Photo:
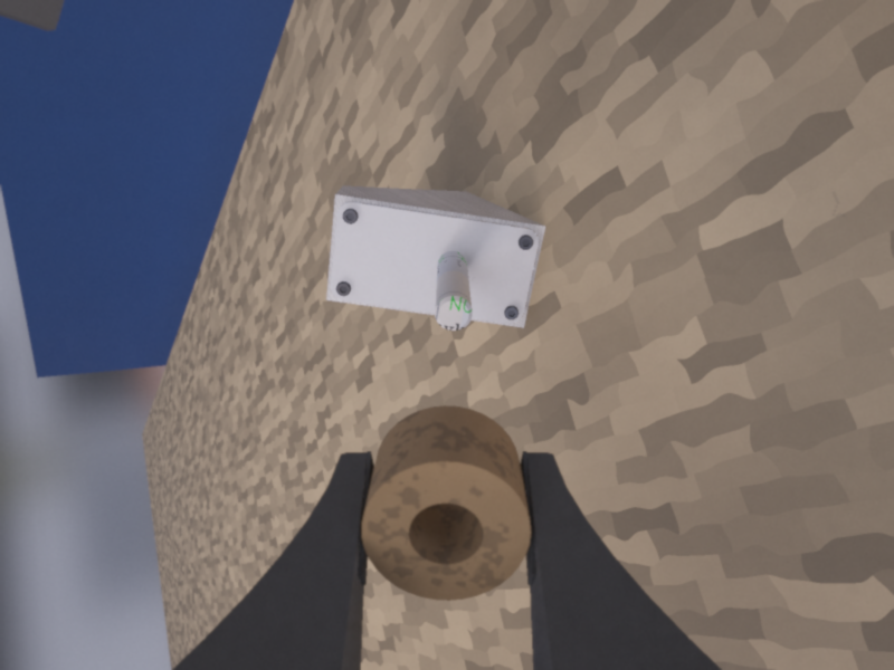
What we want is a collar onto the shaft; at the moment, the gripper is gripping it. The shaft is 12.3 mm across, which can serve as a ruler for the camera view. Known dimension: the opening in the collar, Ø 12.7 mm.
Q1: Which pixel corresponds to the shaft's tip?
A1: [453, 314]
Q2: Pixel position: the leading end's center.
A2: [447, 469]
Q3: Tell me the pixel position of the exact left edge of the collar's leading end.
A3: [375, 469]
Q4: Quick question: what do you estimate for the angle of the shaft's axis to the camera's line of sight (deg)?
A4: 21
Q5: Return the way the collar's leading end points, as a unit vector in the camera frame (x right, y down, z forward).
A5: [0.01, -0.36, 0.93]
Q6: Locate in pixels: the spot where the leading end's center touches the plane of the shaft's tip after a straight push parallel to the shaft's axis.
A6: [447, 312]
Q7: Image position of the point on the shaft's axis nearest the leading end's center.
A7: [458, 472]
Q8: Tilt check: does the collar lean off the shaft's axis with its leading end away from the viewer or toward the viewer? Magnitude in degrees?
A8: 2 deg away
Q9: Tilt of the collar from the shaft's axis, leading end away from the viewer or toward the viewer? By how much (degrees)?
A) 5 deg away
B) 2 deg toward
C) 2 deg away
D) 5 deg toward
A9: C
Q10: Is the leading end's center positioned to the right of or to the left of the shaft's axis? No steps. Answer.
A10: left
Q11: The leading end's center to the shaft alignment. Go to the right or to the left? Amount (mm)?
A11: 2.1 mm right
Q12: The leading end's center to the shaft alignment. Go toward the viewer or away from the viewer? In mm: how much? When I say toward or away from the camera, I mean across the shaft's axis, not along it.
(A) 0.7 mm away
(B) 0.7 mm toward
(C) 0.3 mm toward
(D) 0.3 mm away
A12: A
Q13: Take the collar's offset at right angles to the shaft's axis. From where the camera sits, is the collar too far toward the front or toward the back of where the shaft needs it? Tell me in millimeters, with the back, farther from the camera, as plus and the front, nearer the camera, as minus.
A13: -0.7 mm
